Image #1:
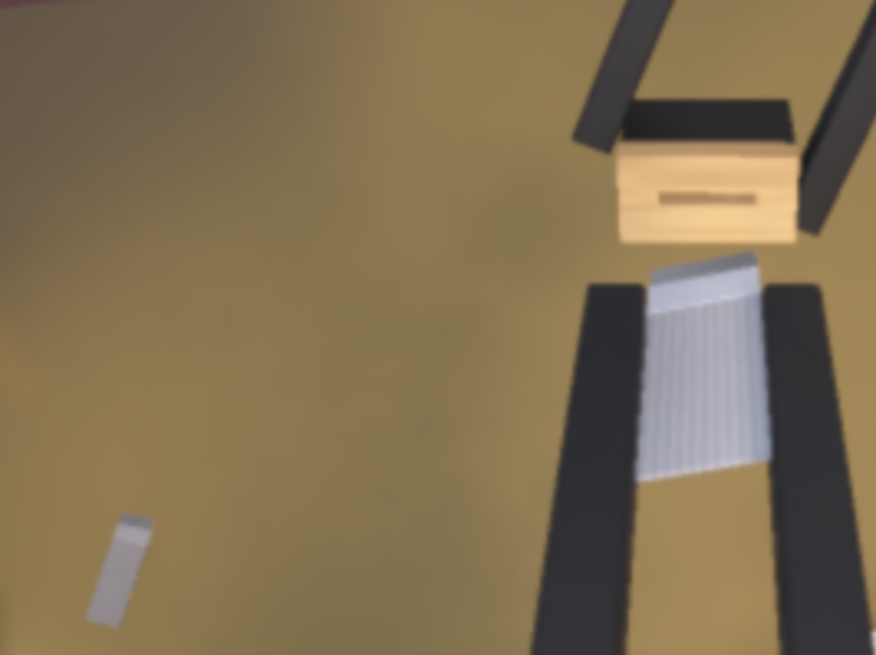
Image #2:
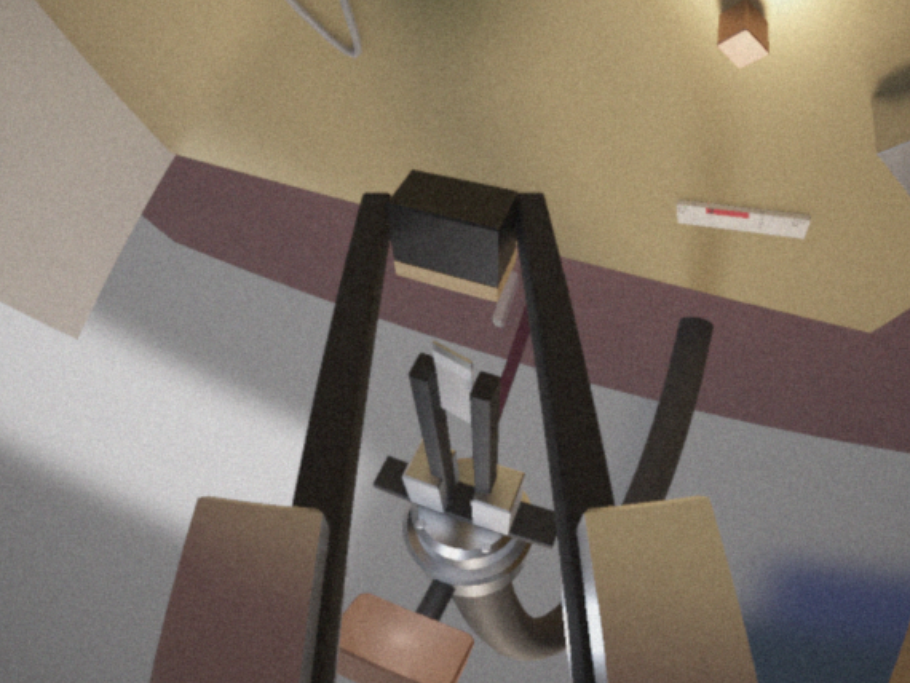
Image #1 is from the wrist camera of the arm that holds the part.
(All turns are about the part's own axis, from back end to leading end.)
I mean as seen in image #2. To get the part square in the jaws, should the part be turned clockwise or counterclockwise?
Counterclockwise

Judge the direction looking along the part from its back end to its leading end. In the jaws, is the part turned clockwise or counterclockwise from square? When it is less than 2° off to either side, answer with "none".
Counterclockwise
